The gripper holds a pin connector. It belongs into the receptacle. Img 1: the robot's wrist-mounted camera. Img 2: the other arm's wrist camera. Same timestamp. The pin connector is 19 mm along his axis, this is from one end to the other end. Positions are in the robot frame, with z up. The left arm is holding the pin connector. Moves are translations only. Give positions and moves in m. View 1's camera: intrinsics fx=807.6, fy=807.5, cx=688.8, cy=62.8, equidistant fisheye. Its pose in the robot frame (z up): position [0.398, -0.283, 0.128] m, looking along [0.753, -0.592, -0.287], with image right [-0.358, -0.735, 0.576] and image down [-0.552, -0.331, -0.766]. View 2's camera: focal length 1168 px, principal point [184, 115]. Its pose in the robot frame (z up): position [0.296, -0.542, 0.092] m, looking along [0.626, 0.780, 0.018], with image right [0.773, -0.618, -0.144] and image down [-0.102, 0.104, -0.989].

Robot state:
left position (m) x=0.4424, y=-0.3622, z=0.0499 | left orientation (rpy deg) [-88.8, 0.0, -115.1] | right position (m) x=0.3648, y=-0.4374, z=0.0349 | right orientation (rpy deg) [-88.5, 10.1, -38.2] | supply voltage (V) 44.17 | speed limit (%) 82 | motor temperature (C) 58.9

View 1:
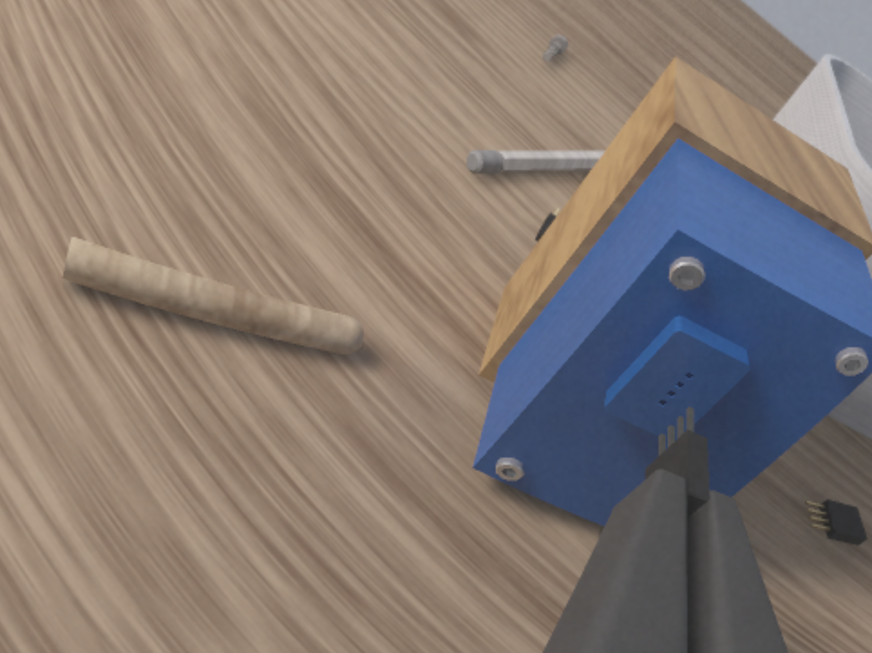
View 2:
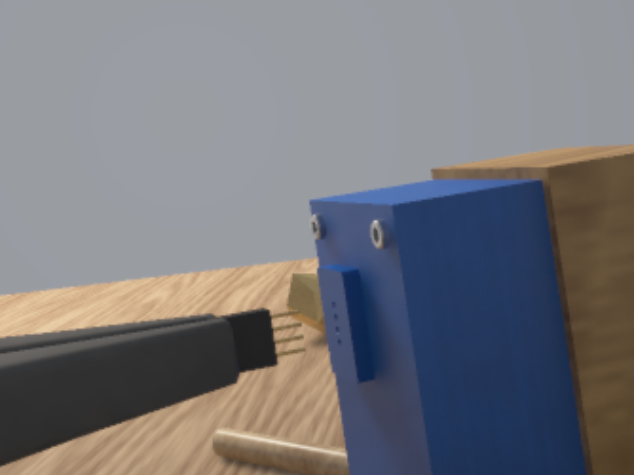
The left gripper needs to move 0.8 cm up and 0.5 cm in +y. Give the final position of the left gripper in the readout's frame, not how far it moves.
x=0.4424, y=-0.3572, z=0.0579
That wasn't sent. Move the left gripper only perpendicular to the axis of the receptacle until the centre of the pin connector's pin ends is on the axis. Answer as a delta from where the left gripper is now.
x=0.0000, y=0.0000, z=0.0000
